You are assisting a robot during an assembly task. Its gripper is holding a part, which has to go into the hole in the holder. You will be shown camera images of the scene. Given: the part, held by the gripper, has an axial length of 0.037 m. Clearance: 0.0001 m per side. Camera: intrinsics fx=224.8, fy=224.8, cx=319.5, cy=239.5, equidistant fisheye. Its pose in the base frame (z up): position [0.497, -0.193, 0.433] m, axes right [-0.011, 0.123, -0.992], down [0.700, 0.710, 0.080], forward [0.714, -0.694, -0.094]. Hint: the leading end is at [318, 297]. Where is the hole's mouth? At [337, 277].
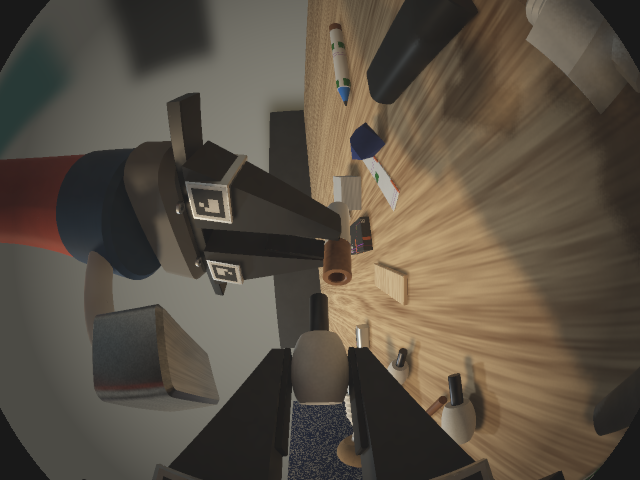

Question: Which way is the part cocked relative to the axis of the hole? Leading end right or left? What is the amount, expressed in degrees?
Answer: 4° left
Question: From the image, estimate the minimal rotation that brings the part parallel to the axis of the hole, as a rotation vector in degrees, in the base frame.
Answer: [4, 0, -2]
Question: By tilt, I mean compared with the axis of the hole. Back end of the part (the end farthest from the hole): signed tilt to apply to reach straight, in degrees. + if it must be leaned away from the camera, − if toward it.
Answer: 2°
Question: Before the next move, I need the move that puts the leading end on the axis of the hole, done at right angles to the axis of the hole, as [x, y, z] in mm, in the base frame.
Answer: [2.8, 1.2, -6.4]
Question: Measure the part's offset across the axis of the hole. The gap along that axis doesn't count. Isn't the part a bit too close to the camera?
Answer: Yes
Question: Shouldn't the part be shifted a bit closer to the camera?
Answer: No
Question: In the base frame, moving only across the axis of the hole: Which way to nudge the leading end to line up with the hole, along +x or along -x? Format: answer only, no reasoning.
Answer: +x
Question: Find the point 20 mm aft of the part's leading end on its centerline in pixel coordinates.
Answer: [319, 351]
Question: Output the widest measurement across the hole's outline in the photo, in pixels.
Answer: 17
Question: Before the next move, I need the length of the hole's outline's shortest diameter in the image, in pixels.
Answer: 9
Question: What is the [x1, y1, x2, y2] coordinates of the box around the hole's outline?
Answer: [328, 273, 345, 282]
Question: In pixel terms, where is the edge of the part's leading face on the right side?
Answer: [327, 297]
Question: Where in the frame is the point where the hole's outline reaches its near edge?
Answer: [337, 273]
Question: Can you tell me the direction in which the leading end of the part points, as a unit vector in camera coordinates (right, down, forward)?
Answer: [-0.02, -0.70, 0.71]
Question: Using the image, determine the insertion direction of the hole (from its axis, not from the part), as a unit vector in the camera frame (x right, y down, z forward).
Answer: [0.06, -0.72, 0.69]
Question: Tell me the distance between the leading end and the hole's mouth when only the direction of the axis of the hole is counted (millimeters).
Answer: 10.7
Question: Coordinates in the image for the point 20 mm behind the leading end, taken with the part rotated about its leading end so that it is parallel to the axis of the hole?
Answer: [314, 352]
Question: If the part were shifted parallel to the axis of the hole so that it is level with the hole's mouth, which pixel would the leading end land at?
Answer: [320, 272]
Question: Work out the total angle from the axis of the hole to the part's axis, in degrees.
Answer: 5
